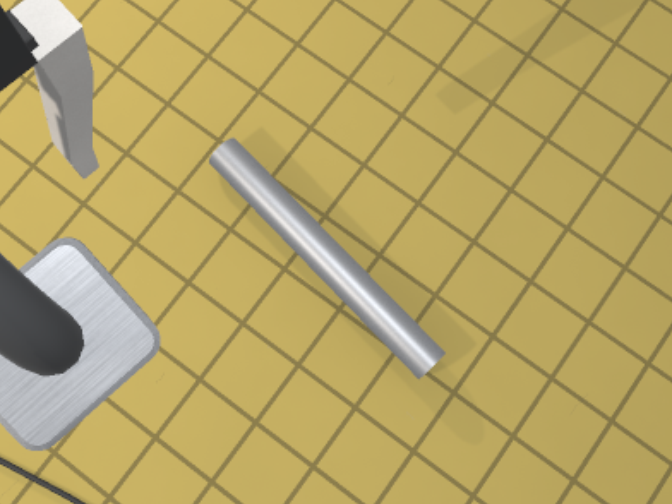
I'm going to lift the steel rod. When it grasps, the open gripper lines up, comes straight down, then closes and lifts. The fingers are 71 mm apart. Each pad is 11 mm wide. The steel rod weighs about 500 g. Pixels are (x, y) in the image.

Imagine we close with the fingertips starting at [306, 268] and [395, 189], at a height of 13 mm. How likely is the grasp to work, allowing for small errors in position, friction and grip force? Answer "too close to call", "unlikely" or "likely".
too close to call
